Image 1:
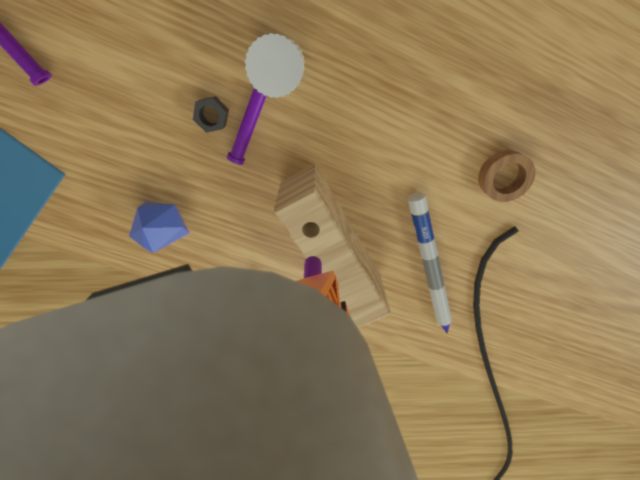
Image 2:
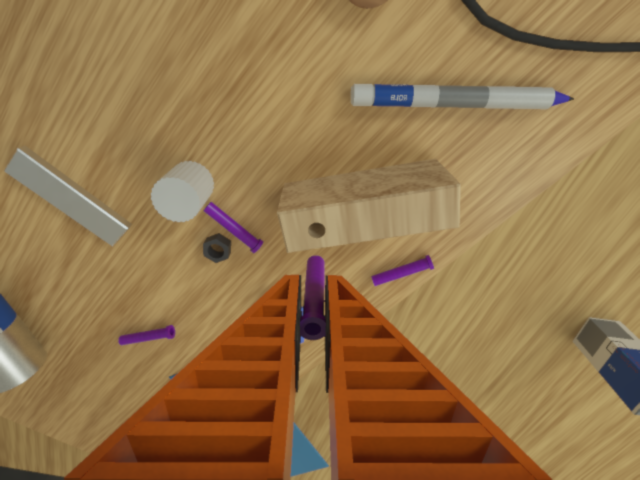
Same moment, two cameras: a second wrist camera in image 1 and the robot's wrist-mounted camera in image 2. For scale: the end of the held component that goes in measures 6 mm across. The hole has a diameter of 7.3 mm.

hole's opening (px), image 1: [310, 229]
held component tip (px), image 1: [313, 263]
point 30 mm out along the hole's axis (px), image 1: [309, 271]
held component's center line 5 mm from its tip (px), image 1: [312, 271]
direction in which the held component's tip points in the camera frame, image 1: [-0.01, -0.47, 0.88]
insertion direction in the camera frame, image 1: [-0.01, -0.48, 0.88]
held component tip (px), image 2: [315, 262]
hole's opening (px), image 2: [316, 230]
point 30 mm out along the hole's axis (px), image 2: [315, 272]
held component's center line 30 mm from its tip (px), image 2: [313, 322]
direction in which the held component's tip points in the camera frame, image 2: [0.01, -0.48, 0.88]
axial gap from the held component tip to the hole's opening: 2.61 cm
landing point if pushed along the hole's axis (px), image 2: [316, 227]
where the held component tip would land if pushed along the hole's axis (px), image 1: [313, 228]

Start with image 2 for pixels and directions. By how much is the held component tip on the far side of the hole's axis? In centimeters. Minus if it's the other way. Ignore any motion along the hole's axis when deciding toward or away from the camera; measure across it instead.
-0.12

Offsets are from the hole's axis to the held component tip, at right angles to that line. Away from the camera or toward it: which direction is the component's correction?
Away from the camera.

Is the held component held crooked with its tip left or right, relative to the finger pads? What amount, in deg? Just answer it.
right, 1°

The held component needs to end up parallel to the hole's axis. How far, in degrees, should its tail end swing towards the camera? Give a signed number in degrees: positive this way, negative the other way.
0

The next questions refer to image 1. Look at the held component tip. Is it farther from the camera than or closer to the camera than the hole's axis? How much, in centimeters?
closer, 0.05 cm
